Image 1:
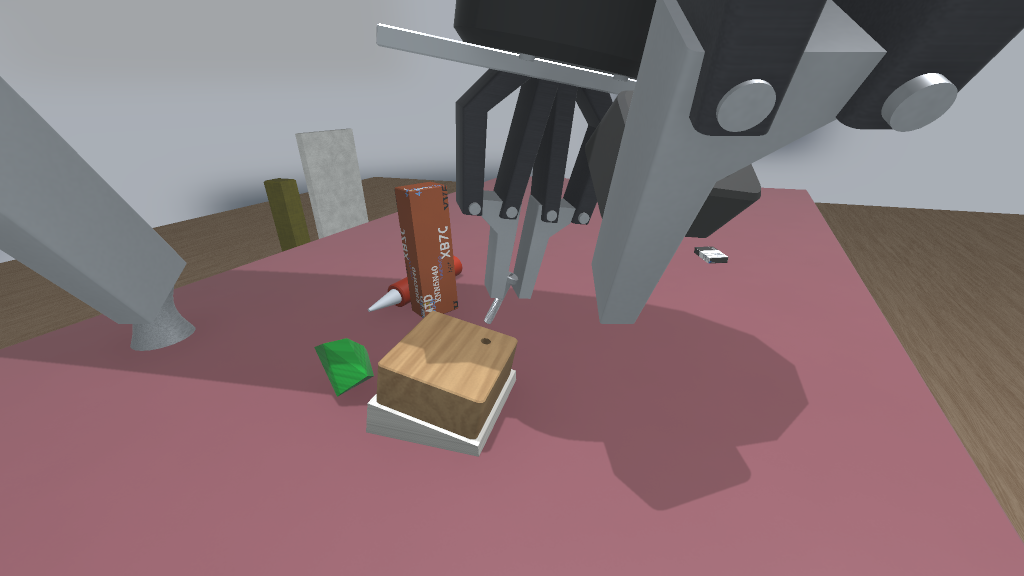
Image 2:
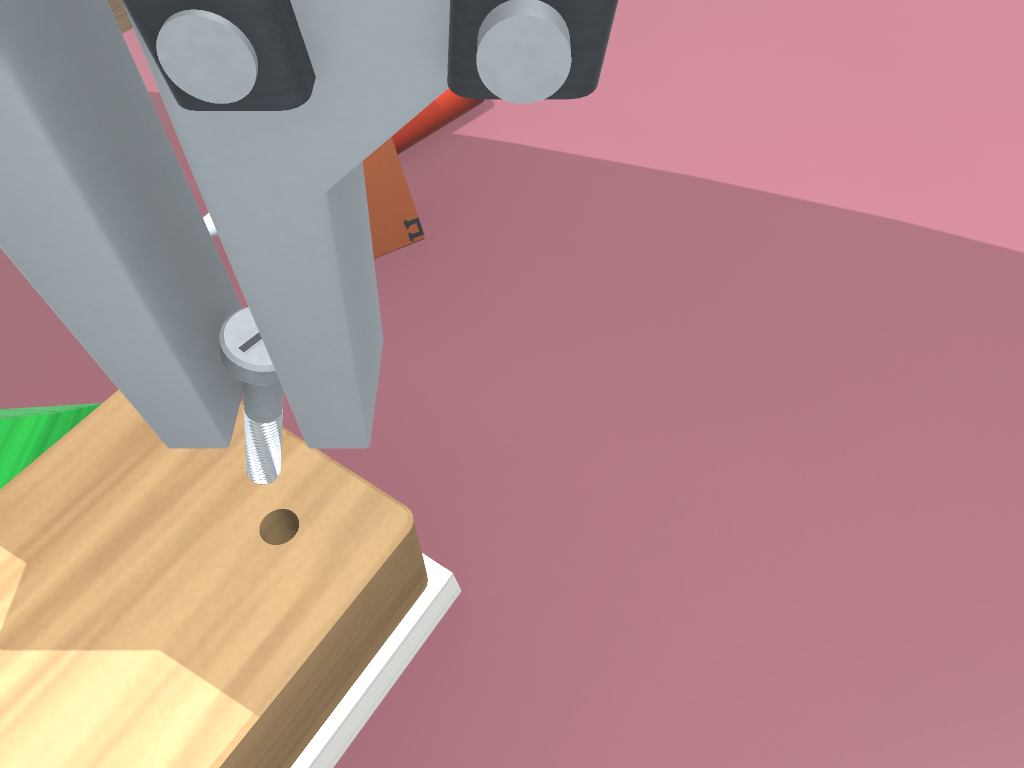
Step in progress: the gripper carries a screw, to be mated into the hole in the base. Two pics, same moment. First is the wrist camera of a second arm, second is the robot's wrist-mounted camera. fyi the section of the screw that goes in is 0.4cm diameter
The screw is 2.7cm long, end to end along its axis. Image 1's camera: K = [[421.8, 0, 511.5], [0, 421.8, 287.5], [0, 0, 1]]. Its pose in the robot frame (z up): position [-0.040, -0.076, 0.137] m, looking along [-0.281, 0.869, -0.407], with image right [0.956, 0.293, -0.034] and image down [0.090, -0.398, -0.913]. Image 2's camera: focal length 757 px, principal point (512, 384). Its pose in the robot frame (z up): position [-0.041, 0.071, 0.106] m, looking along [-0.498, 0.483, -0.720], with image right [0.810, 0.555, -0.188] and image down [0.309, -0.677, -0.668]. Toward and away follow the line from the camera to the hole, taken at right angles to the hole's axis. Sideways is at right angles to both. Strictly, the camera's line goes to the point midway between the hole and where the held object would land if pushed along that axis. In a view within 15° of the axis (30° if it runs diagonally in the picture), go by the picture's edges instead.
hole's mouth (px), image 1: (485, 341)
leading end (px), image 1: (487, 321)
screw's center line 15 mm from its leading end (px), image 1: (500, 296)
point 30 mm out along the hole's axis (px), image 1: (496, 287)
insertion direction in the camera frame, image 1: [-0.18, 0.87, 0.46]
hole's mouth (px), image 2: (279, 526)
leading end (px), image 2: (263, 470)
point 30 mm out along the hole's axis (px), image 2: (200, 391)
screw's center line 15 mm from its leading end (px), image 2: (263, 404)
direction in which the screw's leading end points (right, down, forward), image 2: [-0.26, 0.55, 0.79]
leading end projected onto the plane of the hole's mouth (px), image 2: (283, 506)
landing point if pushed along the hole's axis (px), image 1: (484, 337)
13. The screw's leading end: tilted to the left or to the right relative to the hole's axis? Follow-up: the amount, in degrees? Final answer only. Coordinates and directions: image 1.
15 degrees left
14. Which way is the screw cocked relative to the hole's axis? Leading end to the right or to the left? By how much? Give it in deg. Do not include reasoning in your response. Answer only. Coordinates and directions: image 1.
15 degrees left
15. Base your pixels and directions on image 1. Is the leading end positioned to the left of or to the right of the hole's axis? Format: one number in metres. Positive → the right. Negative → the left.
-0.0009
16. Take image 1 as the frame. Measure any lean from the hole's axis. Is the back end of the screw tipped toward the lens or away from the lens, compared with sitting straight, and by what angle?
Away from the lens, 4°
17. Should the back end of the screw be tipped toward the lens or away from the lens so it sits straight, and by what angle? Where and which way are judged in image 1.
Toward the lens, 4°
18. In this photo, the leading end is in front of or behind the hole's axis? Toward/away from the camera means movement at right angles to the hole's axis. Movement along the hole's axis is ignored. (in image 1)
behind
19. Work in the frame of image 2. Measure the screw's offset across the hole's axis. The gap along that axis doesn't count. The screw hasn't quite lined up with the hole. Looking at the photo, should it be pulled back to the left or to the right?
It should be pulled back to the left.
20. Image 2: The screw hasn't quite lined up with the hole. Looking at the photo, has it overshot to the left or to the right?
It has overshot to the right.
